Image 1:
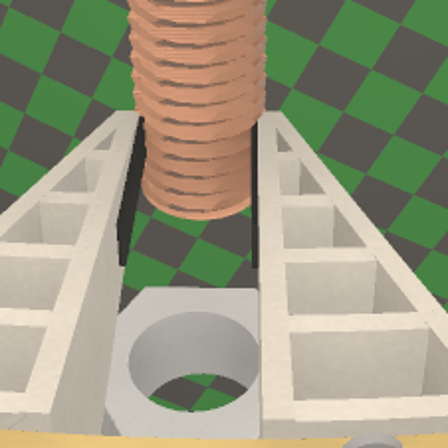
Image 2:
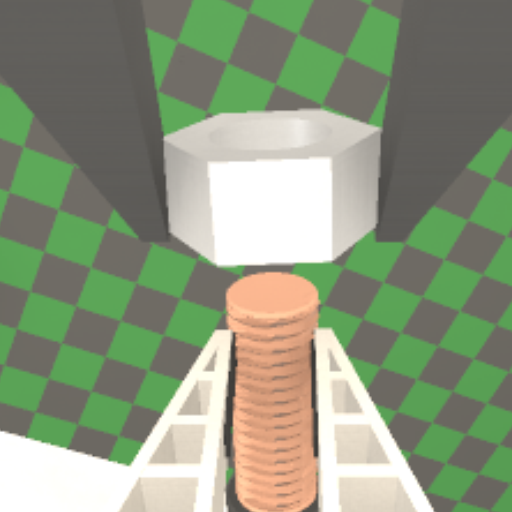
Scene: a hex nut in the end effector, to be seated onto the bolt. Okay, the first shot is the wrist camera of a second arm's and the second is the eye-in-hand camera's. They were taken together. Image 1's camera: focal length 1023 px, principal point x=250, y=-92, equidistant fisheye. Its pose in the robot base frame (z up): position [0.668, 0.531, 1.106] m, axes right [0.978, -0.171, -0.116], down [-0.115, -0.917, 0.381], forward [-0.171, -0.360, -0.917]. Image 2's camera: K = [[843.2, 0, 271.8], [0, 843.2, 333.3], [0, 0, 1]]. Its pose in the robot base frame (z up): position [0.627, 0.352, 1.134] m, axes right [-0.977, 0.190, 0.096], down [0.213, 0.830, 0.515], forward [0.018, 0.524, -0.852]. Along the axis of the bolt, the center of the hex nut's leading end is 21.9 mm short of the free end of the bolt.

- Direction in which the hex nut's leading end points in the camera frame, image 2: [0.04, 0.89, 0.46]
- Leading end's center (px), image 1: x=194, y=359
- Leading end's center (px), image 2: x=274, y=229
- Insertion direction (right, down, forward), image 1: [0.00, -0.92, -0.39]
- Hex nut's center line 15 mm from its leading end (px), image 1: x=200, y=413
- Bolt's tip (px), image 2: x=271, y=291
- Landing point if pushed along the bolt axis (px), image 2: x=276, y=336
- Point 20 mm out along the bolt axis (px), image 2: x=269, y=201

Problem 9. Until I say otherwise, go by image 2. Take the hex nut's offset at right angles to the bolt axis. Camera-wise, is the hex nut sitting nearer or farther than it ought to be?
nearer

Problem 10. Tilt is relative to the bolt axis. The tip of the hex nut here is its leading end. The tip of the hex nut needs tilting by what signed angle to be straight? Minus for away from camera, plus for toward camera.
-3°

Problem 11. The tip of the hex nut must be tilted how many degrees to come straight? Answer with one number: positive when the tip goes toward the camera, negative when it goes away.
-3°
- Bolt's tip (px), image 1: x=202, y=183

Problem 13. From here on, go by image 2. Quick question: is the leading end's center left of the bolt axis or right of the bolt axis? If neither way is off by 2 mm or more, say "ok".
ok
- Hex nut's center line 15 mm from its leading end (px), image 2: x=270, y=145
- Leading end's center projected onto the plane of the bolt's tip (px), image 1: x=189, y=260

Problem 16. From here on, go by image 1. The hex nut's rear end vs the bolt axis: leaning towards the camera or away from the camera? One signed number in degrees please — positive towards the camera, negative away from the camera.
-3
